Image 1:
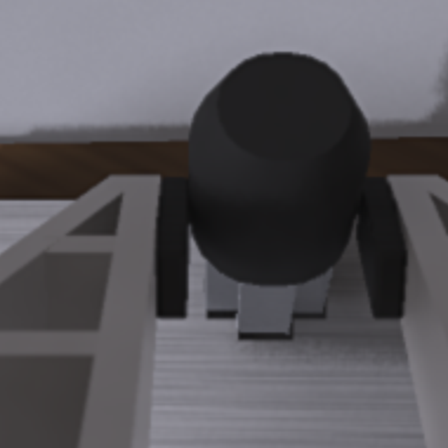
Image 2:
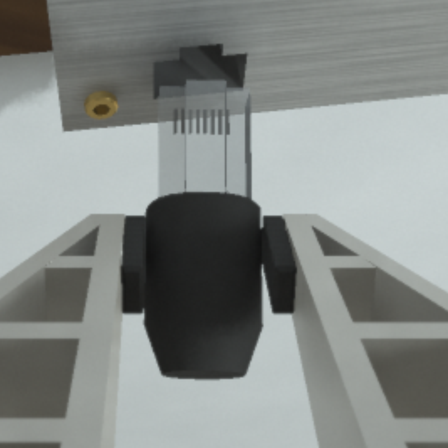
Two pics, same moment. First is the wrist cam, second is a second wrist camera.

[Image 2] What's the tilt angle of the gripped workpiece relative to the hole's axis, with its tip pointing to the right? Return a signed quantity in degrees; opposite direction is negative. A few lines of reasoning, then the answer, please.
Tip at [203, 96]
30 mm back along its center line: [203, 324]
If it were straight, that would be at [243, 296]
The difference has a component of 46.7 px to the left
At about 8.46 px/mm, that's 46.7 / 8.46 = 5.5 mm
Its back end leans asin(5.5 / 30) = 11° that way, so its tip points to the right
So: +11
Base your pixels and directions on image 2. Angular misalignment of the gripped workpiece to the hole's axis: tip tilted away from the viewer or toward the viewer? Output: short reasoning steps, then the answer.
If it were straight, the gripped workpiece would be seen about 50° from end-on
It's seen about 67° from end-on
Its back end leans 67 - 50 = 17° away from the viewer, so its tip points toward the viewer
So: Toward
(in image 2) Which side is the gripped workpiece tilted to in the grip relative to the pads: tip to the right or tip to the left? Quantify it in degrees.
Right, 1 degree
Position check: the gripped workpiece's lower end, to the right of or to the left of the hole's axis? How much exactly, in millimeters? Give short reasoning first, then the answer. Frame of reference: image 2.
Tip at [203, 96], hole at [199, 76]
Gap along the axis ≈ 3.4 mm
Pushed straight in, it lands at [199, 76]
Its miss has a component of 0.5 px to the left
Scale that way ≈ 7.54 px/mm
Offset = 0.5 / 7.54 = 0.1 mm
So: Left, 0.1 mm
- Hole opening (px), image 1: [265, 283]
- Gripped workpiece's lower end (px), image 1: [263, 280]
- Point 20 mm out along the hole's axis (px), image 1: [244, 268]
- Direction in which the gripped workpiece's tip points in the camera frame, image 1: [-0.01, 0.43, 0.90]
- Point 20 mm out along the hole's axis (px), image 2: [224, 199]
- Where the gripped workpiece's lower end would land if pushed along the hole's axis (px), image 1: [266, 283]
